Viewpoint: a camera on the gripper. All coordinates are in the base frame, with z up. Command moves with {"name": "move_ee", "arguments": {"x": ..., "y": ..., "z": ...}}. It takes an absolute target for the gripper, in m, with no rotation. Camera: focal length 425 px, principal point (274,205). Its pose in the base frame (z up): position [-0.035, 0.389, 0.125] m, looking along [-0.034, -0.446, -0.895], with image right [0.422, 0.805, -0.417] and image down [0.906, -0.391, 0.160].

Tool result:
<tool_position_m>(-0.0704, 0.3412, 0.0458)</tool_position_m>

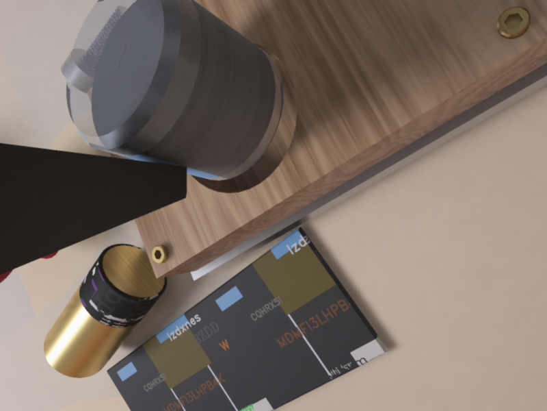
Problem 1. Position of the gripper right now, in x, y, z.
(-0.0704, 0.3412, 0.0458)
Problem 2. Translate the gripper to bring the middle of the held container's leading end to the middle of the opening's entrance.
{"name": "move_ee", "arguments": {"x": -0.0708, "y": 0.3389, "z": 0.0428}}
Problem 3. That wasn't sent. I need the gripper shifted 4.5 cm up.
{"name": "move_ee", "arguments": {"x": -0.0704, "y": 0.3412, "z": 0.0908}}
